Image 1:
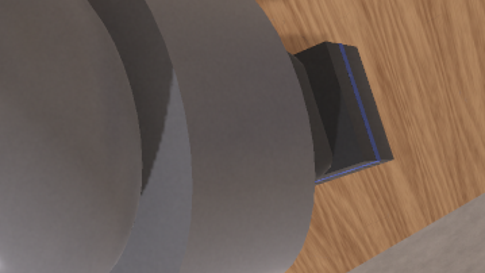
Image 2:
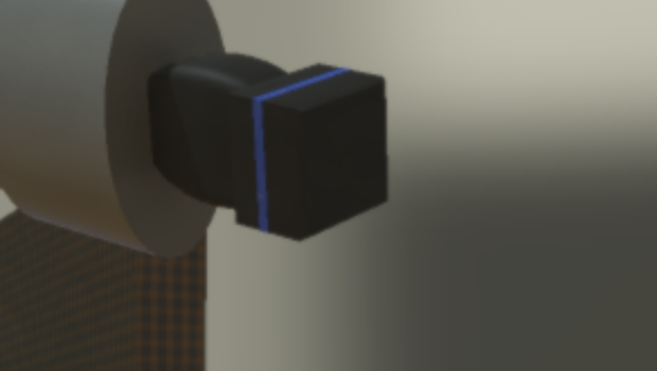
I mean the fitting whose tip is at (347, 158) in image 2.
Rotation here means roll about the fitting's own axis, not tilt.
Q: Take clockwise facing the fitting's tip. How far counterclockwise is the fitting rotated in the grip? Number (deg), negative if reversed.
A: -19

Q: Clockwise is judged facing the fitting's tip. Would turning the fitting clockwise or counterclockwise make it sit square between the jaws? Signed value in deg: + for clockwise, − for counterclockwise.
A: -19
